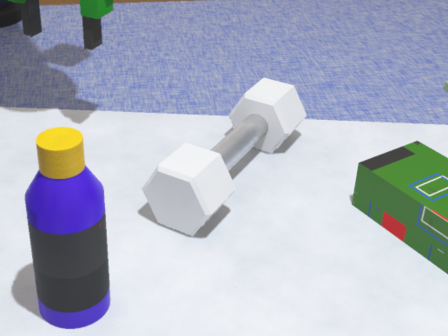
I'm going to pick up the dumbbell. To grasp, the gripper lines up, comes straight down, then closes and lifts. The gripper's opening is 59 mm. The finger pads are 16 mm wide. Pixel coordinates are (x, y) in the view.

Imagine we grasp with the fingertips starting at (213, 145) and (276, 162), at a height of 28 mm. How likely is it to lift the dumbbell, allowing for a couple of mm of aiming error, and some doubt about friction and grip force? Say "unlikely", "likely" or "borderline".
borderline
